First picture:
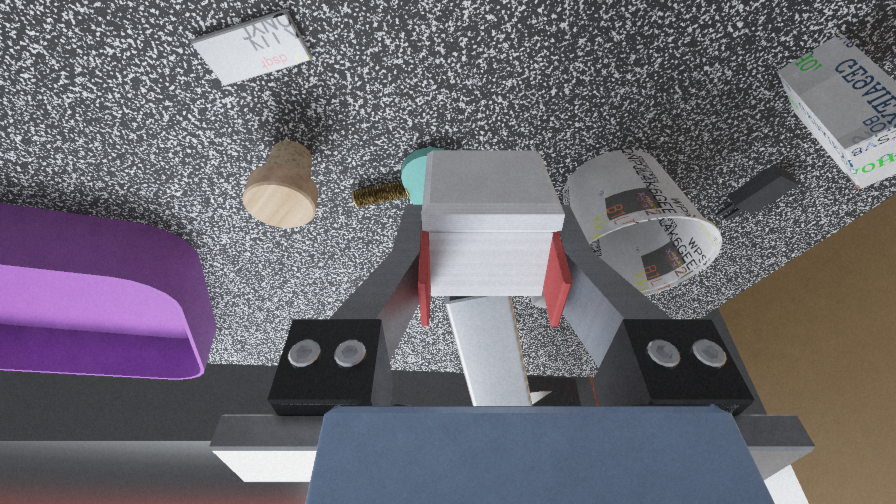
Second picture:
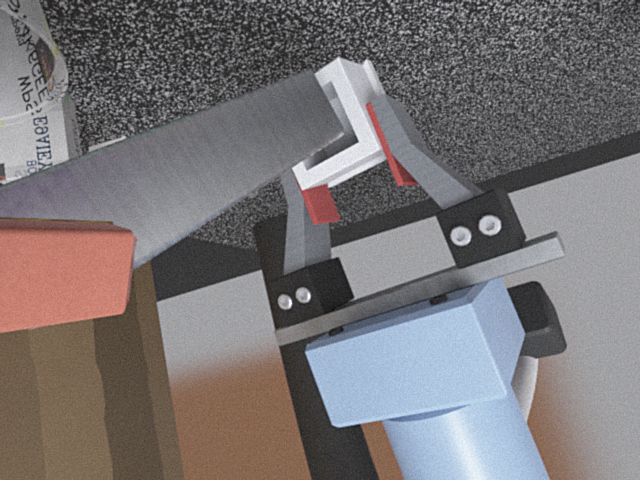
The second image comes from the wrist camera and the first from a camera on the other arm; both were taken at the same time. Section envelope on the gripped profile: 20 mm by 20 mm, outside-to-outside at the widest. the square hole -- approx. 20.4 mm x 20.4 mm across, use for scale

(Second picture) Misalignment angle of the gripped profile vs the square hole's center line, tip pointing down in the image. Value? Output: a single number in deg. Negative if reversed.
-16

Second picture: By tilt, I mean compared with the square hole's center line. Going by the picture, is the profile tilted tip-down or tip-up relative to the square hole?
tip-up

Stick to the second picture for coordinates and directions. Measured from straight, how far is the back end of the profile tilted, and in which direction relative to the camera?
6°, away from the camera

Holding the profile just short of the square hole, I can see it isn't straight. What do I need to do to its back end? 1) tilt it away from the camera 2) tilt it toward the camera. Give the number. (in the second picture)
2

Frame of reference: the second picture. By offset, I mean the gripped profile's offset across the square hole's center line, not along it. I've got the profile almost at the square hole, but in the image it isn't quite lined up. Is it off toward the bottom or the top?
top

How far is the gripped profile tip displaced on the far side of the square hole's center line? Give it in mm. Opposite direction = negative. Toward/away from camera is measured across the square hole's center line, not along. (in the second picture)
-0.2

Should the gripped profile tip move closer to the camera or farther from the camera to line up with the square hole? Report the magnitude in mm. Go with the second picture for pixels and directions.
0.2 mm farther

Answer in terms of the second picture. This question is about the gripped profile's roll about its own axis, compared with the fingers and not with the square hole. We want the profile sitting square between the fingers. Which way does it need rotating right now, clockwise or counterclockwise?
It needs rotating clockwise, by 28°.

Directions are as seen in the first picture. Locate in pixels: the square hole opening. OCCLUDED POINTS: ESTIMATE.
[482, 262]

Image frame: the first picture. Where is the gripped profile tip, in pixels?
[475, 281]

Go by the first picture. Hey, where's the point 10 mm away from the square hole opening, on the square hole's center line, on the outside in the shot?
[481, 287]

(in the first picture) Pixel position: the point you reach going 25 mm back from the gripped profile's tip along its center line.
[489, 343]

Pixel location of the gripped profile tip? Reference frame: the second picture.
[304, 116]

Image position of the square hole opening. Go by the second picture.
[318, 127]

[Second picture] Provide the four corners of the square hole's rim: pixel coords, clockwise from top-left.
[280, 113], [331, 80], [359, 142], [306, 171]

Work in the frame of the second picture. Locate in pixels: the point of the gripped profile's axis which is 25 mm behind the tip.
[250, 144]

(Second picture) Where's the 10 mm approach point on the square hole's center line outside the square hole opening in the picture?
[303, 127]

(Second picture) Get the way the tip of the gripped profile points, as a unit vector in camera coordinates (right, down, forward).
[0.51, -0.48, 0.72]

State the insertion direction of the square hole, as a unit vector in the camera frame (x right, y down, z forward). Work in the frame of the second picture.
[0.44, -0.23, 0.87]

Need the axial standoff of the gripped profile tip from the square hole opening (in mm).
9.9

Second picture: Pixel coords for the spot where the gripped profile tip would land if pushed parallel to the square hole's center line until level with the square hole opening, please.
[319, 117]

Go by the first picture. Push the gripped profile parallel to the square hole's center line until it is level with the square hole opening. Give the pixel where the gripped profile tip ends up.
[476, 257]

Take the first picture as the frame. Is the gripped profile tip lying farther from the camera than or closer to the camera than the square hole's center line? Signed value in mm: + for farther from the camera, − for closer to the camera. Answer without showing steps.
2.4

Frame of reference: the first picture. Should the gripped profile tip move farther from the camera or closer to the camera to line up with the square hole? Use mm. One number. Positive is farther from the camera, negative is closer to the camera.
-2.4
